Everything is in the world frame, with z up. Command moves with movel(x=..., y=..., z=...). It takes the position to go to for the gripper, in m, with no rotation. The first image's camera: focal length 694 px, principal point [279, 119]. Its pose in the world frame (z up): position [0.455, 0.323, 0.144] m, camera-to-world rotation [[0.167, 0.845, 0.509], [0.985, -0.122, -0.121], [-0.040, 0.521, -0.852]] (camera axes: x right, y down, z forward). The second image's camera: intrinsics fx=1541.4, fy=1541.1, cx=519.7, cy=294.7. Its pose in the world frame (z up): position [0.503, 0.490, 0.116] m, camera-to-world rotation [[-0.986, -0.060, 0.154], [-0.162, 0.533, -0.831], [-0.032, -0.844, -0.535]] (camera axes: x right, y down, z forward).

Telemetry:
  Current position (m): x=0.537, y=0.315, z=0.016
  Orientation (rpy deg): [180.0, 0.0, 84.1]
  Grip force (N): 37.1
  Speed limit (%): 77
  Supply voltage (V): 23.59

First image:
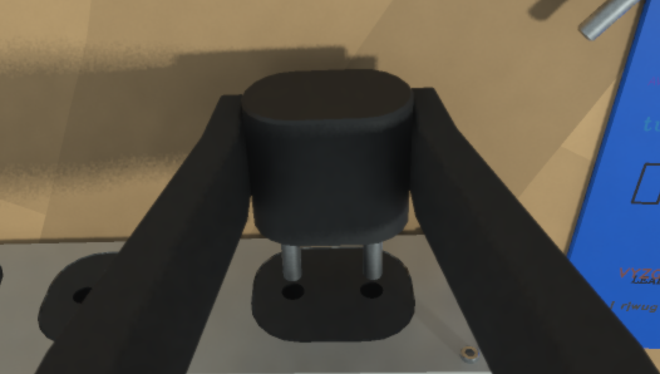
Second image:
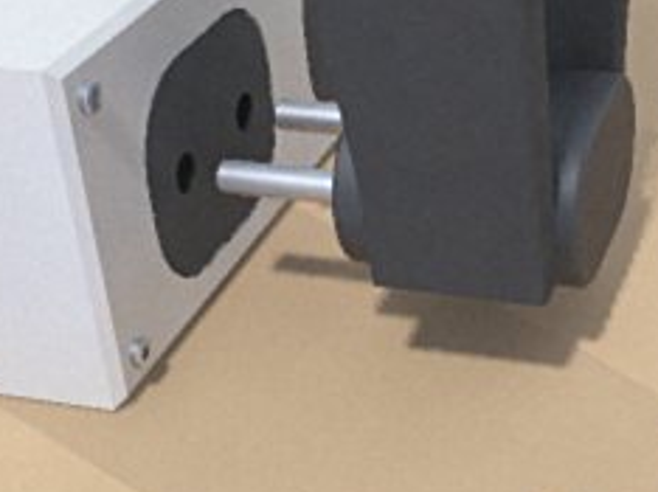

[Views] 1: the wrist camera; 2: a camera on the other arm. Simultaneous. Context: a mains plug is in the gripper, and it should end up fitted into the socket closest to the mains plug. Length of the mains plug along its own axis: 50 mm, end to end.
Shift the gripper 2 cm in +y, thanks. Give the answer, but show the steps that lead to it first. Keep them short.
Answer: Now at x=0.537, y=0.315, z=0.016
Move by x=0.000, y=0.020, z=0.000
x: 0.537 + 0.000 = 0.537
y: 0.315 + 0.020 = 0.335
z: 0.016 + 0.000 = 0.016
Answer: movel(x=0.537, y=0.335, z=0.016)

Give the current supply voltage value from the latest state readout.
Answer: 23.59 V
